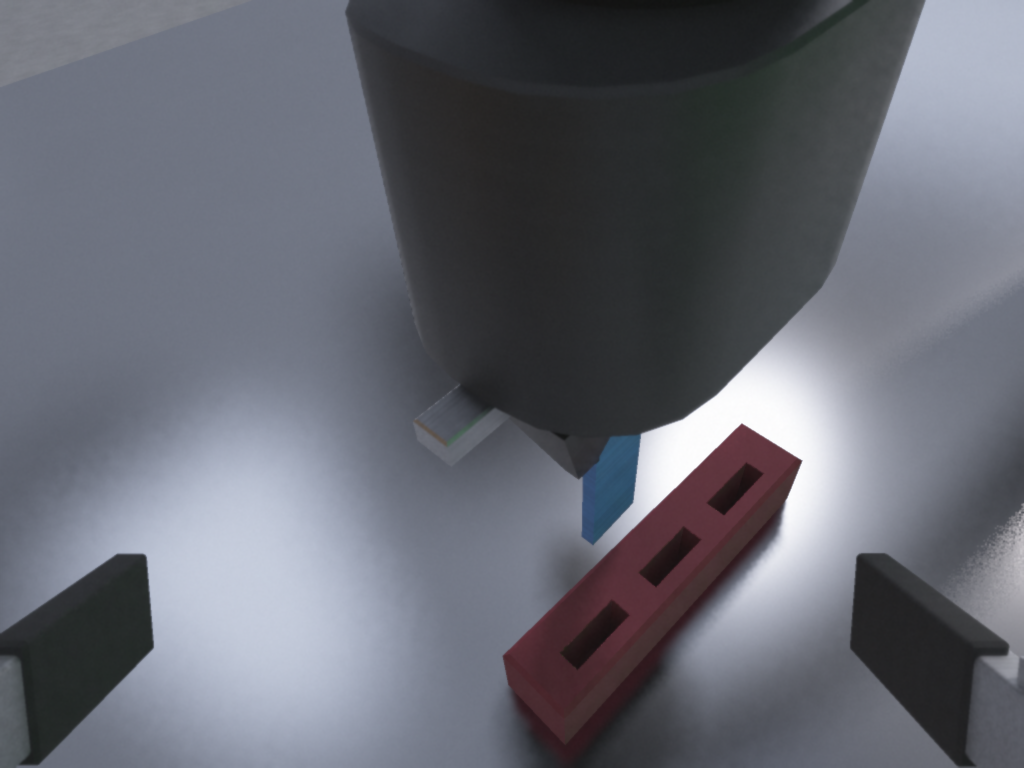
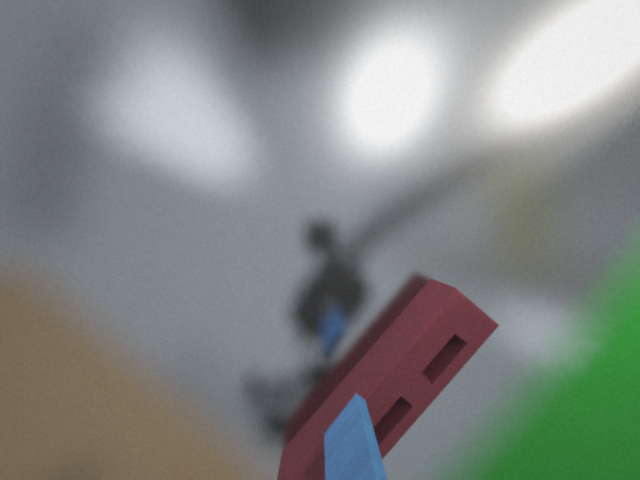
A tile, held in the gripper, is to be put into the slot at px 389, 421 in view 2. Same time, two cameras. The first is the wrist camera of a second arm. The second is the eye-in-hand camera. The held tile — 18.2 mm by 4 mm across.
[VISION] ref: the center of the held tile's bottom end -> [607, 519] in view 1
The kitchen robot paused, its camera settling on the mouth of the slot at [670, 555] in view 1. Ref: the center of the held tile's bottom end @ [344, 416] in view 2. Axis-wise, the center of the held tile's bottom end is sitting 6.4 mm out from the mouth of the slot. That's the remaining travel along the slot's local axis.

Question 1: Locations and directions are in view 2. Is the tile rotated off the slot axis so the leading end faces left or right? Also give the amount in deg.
0°
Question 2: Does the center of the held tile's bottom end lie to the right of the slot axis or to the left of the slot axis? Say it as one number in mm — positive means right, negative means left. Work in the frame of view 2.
-15.3
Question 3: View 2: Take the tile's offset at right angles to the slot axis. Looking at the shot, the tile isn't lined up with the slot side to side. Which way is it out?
Left
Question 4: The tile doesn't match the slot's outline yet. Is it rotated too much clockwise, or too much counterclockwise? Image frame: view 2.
It's rotated too much counterclockwise.
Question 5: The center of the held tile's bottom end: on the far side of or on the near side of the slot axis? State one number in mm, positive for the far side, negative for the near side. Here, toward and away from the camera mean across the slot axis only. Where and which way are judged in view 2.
-10.8
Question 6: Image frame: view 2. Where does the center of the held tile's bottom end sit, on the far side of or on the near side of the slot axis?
Near side
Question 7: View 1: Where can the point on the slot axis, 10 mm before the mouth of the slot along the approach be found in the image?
[673, 537]
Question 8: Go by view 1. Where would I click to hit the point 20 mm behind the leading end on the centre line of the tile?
[610, 479]
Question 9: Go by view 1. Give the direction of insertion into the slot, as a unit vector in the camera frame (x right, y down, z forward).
[0.07, 0.67, 0.74]
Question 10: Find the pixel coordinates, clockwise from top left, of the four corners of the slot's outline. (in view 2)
[401, 396], [413, 406], [378, 446], [366, 436]
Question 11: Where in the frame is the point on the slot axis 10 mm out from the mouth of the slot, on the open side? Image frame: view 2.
[397, 443]
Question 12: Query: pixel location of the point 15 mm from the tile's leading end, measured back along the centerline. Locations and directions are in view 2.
[349, 454]
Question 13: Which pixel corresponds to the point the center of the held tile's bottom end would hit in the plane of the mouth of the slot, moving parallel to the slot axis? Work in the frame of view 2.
[342, 404]
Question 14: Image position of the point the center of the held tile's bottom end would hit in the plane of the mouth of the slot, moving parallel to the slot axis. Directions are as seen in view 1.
[607, 531]
